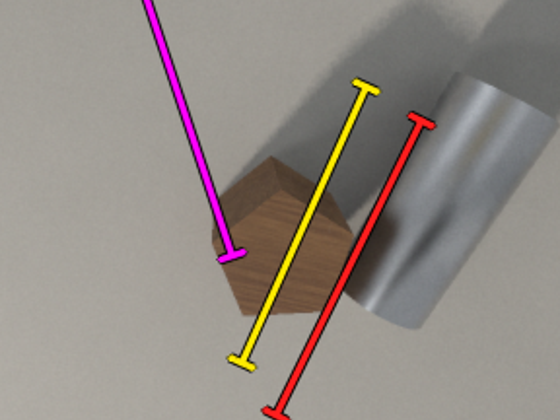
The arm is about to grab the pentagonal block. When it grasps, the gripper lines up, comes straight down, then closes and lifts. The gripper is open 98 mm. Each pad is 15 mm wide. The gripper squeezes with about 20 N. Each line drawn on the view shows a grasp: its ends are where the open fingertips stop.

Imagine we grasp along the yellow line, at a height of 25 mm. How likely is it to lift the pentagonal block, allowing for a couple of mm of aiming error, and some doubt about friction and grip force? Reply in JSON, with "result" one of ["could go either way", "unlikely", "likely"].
{"result": "likely"}
